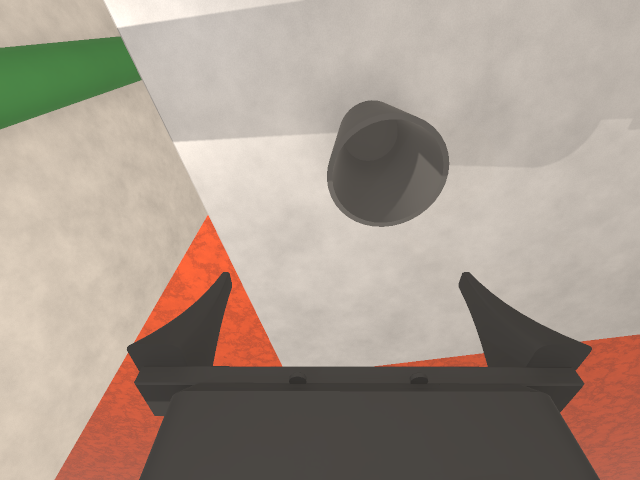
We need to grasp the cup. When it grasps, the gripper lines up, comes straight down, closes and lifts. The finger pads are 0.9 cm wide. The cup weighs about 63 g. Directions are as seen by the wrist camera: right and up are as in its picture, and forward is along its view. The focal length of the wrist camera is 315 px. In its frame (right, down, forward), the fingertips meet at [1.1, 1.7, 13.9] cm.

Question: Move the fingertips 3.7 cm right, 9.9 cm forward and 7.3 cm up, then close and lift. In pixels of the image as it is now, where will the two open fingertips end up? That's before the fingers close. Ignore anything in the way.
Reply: [317, 166] and [451, 166]

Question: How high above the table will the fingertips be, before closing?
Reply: 5.0 cm

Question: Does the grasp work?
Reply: Yes
